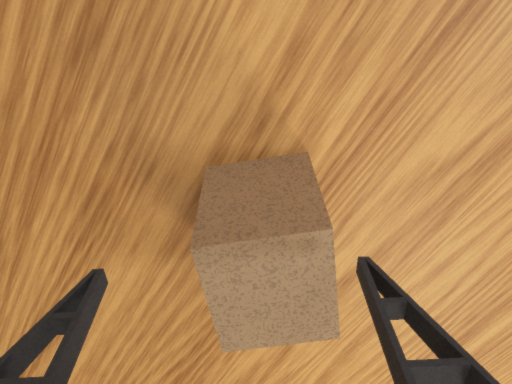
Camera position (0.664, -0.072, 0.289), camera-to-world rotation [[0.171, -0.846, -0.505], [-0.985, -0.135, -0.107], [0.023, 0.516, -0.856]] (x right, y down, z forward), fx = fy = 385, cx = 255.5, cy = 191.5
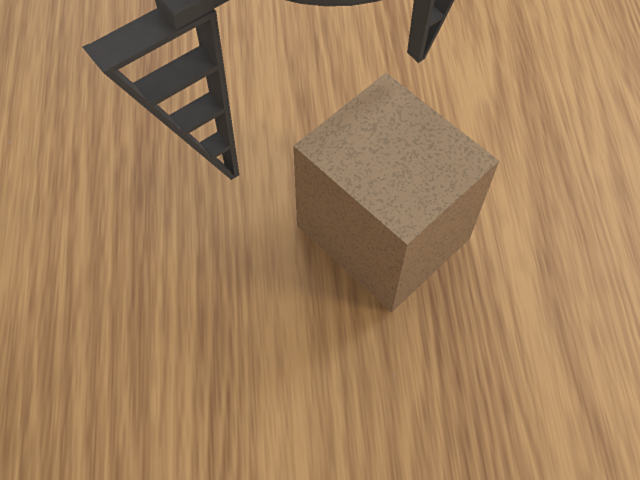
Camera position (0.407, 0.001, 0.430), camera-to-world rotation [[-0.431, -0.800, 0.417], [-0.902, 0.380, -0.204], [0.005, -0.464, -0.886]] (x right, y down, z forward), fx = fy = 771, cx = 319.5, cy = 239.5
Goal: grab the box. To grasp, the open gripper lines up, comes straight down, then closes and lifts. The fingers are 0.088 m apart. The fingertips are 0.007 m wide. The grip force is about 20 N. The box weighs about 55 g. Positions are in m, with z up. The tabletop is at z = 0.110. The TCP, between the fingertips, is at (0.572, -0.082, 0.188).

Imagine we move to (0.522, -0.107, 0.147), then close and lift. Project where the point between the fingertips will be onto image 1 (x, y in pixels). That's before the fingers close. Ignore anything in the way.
(268, 292)

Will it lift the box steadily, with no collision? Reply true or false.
true

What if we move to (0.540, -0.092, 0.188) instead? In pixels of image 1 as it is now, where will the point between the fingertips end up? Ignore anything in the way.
(246, 332)

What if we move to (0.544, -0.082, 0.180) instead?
(222, 307)
